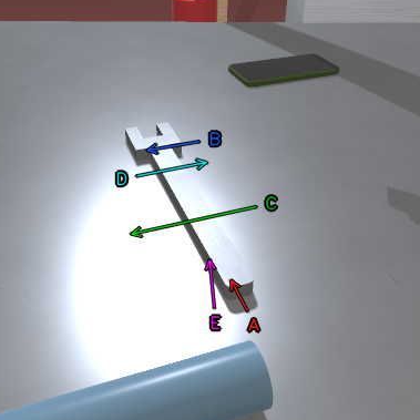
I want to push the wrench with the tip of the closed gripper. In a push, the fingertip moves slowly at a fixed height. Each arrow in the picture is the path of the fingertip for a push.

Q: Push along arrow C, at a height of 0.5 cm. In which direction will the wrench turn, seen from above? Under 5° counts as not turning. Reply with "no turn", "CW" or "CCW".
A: CW
